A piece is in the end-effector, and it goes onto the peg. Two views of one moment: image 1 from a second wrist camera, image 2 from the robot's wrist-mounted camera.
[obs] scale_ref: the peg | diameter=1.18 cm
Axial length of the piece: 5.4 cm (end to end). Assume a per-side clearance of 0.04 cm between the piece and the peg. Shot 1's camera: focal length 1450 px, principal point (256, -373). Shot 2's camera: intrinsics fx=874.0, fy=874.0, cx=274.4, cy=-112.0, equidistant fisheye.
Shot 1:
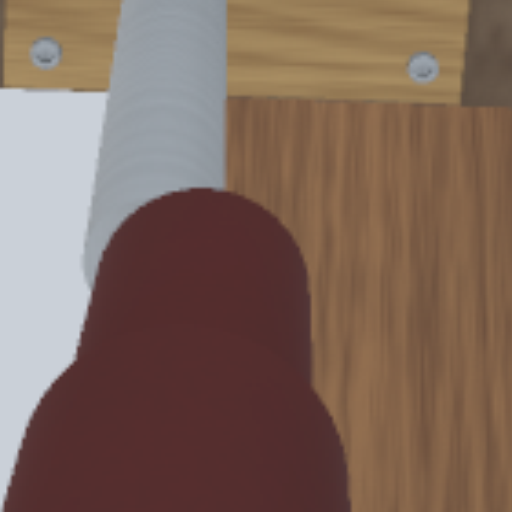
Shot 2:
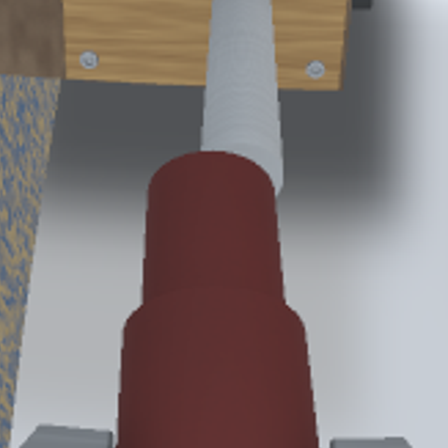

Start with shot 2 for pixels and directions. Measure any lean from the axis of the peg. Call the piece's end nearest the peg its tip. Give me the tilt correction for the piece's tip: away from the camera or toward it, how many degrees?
Away from the camera, 9°

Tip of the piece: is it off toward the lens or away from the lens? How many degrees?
Toward the lens, 9°

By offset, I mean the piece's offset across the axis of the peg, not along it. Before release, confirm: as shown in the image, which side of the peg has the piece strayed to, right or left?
Left

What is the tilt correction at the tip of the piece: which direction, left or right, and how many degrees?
Right, 2°

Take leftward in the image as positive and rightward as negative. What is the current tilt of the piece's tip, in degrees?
2°

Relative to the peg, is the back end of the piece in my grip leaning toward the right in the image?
Yes
